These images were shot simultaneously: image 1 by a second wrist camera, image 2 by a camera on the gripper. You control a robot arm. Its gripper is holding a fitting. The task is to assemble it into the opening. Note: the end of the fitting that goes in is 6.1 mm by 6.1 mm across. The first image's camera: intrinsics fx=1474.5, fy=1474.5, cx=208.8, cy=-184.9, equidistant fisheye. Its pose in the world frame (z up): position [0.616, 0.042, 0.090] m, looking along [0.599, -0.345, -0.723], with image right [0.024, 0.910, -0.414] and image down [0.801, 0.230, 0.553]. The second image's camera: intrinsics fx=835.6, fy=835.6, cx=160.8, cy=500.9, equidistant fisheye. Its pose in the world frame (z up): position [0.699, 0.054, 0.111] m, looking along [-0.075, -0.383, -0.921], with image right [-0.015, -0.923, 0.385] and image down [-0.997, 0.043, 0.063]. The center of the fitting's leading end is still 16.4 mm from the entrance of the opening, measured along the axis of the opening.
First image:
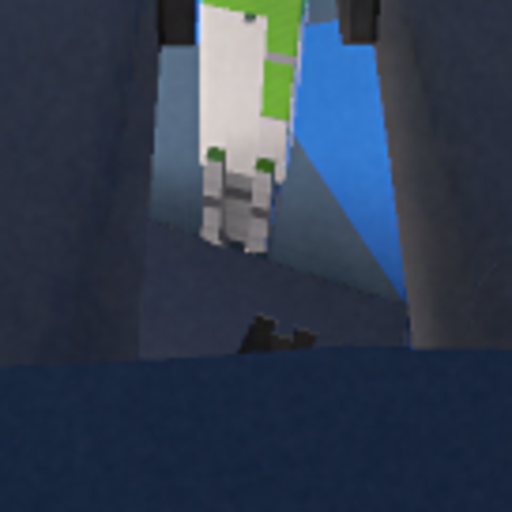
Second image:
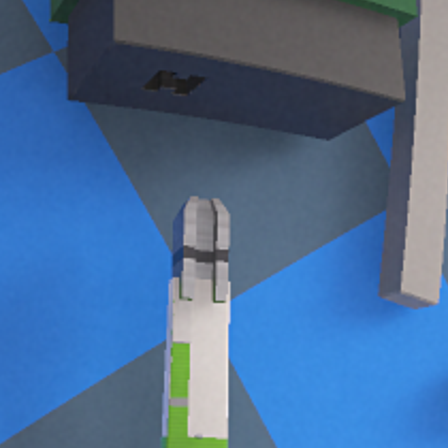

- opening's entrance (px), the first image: (274, 349)
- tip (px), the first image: (240, 233)
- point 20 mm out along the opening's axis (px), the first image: (276, 235)
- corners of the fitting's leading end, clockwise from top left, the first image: (226, 213), (264, 222), (255, 253), (216, 244)
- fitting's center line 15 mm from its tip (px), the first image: (247, 135)
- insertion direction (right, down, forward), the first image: [0.02, 0.80, 0.60]
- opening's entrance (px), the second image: (174, 83)
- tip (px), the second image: (201, 201)
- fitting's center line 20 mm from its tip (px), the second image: (197, 346)
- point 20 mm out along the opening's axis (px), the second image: (176, 221)
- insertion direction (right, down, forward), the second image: [-0.02, -1.00, -0.07]
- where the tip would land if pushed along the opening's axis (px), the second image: (198, 91)
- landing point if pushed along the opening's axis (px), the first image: (242, 326)
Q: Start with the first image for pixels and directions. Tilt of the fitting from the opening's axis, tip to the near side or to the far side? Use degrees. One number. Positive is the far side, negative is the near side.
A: 1.2
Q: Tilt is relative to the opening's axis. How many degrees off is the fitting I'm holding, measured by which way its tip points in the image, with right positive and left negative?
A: -2.7°
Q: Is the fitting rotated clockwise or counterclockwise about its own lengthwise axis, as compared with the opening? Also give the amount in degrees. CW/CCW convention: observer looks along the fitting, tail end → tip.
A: 9.2° counterclockwise
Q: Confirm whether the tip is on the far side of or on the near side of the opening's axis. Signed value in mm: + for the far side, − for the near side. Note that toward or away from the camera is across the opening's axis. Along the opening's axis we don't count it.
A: 2.9
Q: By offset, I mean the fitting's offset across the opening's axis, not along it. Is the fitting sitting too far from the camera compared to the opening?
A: Yes
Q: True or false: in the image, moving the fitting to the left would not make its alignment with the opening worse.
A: False
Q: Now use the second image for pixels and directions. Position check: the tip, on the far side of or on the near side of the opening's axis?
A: far side
